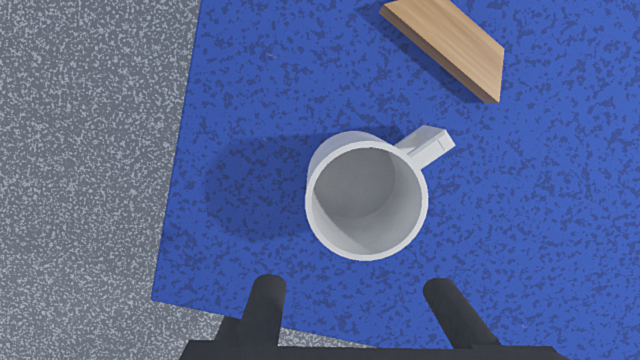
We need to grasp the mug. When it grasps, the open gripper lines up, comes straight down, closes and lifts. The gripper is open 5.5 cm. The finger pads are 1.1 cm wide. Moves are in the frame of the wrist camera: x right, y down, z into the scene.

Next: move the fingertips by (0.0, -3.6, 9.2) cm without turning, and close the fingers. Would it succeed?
Yes

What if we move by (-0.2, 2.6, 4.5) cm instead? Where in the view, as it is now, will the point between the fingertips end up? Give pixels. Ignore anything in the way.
(342, 312)

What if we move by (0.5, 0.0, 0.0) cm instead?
(366, 286)

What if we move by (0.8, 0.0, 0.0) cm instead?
(372, 286)

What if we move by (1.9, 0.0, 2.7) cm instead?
(388, 271)

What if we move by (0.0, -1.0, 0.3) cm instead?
(353, 261)

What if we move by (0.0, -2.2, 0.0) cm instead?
(354, 232)
